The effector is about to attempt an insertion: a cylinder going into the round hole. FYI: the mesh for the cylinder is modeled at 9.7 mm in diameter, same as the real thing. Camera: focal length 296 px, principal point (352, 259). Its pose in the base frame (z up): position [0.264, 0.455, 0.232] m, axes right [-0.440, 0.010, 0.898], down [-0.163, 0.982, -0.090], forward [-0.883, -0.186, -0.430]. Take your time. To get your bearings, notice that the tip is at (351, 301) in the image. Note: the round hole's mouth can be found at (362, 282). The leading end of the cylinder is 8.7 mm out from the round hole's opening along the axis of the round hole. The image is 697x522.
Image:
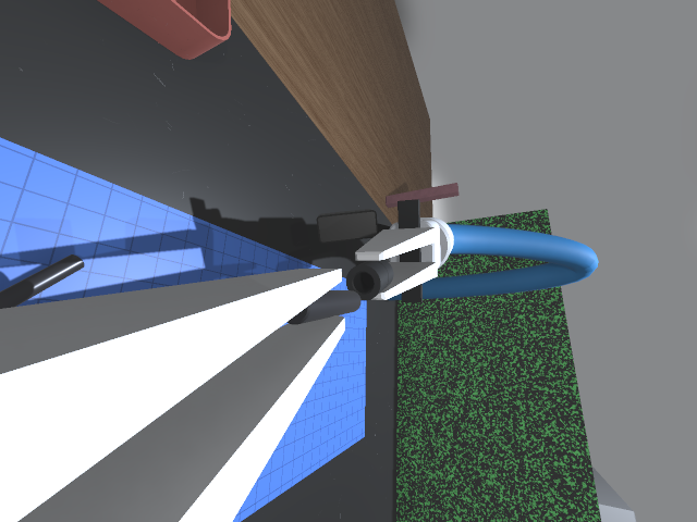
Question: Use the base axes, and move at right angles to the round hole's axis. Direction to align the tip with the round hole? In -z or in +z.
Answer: +z
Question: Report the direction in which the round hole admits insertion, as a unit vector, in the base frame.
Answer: [-0.95, -0.30, -0.06]
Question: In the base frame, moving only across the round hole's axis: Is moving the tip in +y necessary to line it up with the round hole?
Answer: No
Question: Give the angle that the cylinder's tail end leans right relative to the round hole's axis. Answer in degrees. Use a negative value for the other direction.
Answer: 4
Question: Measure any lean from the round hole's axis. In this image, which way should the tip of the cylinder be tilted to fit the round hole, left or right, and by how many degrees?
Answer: Right, 4 degrees
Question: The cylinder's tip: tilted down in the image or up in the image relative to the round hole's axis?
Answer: Down
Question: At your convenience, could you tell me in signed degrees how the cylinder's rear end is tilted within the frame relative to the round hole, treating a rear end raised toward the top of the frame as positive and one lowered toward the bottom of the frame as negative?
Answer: +14°
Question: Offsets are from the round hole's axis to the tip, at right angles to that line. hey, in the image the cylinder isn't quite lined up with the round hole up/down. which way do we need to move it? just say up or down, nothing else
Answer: up
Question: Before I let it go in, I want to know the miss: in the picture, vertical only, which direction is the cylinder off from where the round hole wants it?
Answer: Down
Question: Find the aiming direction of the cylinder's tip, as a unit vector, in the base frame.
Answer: [-0.98, -0.07, -0.16]
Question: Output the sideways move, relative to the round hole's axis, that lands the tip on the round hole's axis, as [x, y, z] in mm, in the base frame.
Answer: [1.7, -6.3, 3.6]
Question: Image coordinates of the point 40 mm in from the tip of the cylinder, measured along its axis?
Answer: (314, 305)
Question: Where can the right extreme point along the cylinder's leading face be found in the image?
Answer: (360, 302)
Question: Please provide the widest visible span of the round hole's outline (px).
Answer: 21 px
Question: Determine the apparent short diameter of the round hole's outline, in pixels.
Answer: 20 px
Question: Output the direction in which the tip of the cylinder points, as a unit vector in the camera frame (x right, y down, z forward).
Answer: [0.29, 0.11, 0.95]
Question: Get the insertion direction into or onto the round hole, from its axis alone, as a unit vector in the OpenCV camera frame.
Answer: [0.36, -0.13, 0.92]
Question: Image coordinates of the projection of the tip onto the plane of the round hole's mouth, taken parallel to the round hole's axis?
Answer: (357, 296)
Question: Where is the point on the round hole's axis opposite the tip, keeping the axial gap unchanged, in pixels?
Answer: (356, 286)
